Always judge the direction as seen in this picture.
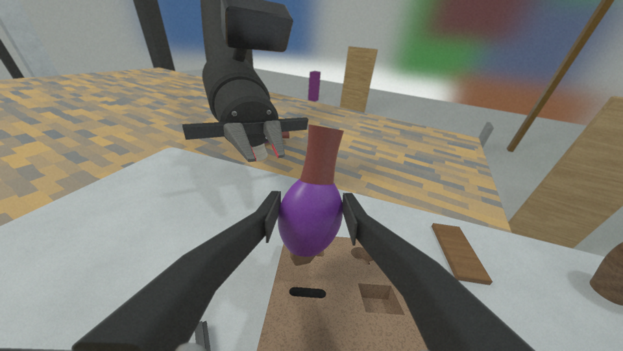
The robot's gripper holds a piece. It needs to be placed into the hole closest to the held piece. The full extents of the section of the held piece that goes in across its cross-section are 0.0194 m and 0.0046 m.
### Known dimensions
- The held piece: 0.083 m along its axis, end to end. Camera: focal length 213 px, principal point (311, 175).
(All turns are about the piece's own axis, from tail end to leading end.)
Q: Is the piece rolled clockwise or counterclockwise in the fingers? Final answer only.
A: counterclockwise
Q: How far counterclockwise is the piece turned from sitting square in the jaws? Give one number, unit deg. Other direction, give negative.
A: 31
